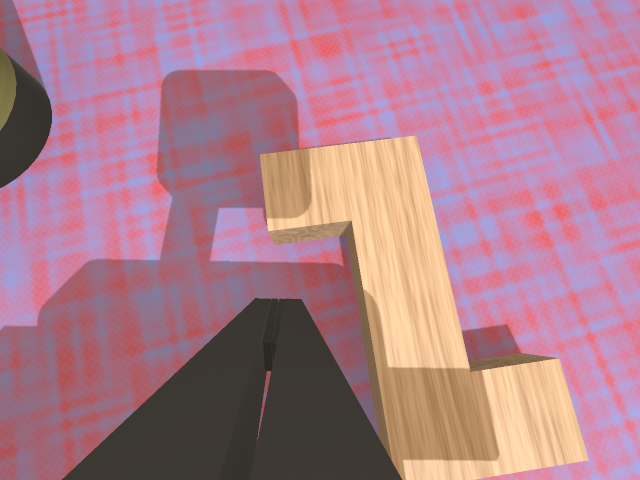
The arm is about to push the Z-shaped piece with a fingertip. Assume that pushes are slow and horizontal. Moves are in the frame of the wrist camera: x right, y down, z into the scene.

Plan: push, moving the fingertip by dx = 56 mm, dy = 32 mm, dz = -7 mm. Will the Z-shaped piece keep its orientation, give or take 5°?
No.

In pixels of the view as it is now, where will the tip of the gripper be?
(494, 444)

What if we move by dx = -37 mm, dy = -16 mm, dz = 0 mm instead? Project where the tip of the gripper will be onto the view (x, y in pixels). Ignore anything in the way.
(144, 253)
